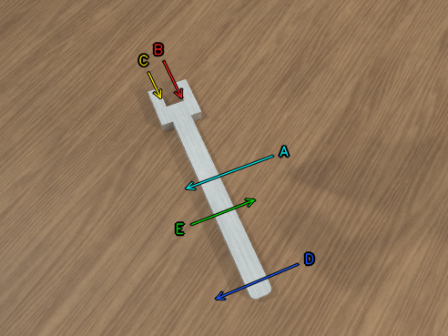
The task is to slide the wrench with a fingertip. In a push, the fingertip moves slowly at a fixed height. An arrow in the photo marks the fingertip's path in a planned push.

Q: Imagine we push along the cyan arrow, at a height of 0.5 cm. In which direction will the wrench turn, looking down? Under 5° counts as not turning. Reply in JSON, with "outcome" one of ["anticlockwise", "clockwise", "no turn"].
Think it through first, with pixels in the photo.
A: The push goes from (272, 156) to (186, 188).
In the photo, it goes mostly left.
The center of mass is at (204, 170).
The push's line passes below the center of mass.
Pushing left, below the center of mass, turns it clockwise.
Answer: {"outcome": "clockwise"}
